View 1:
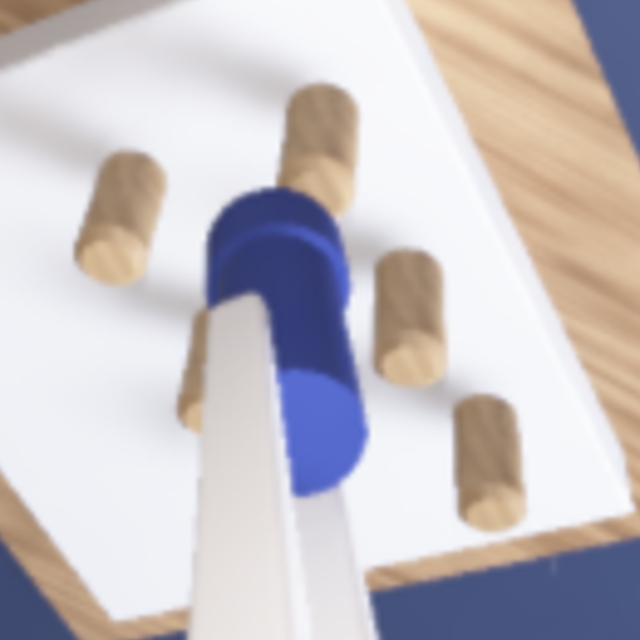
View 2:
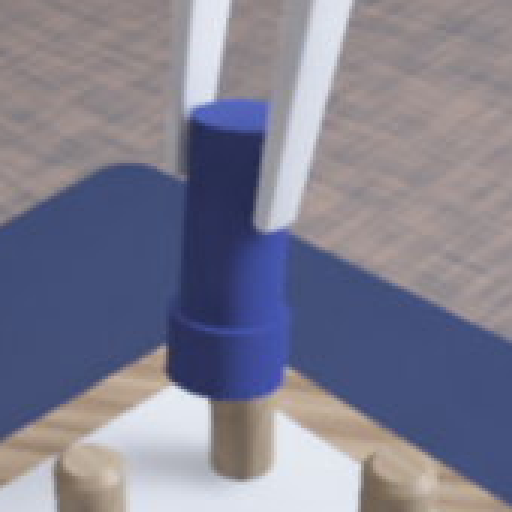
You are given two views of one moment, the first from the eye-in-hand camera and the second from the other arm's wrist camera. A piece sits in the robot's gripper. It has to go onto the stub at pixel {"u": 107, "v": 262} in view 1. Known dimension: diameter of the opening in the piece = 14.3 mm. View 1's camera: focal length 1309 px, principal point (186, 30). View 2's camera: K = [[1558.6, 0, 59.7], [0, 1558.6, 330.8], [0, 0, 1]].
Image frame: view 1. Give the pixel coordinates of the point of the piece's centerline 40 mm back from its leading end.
(288, 390)
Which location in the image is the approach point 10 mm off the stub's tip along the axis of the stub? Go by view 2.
(85, 417)
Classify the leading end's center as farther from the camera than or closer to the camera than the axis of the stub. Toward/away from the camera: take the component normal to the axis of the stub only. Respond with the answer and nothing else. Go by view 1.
closer
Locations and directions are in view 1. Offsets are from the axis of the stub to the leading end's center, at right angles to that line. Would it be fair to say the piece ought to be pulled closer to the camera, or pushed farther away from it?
pushed
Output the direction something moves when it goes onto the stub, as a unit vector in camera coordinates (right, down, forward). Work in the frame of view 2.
[0.07, 0.79, 0.61]
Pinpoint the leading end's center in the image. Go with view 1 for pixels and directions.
(273, 248)
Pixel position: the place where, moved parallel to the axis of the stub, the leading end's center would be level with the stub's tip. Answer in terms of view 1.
(276, 230)
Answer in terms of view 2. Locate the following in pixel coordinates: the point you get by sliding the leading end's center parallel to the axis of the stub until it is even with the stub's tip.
(224, 394)
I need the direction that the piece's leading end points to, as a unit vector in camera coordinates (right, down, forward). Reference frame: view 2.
[-0.02, 0.91, 0.42]
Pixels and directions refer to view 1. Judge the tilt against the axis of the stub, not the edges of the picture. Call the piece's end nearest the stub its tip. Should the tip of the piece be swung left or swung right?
It should be swung right.
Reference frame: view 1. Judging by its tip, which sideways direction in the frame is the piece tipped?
Left
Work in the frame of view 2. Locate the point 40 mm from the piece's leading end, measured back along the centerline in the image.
(239, 169)
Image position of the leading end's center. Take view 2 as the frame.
(224, 374)
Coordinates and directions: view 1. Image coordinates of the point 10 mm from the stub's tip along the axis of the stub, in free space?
(95, 301)
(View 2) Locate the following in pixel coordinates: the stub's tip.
(88, 459)
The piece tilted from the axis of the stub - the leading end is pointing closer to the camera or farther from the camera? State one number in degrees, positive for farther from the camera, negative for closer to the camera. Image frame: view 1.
+12.9
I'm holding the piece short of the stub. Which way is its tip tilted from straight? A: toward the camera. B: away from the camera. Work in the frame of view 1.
B
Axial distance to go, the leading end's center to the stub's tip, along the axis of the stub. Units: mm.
4.9 mm
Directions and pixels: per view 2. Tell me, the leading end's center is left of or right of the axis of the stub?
right
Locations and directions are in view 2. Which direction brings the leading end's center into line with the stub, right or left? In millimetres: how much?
left, 25.4 mm
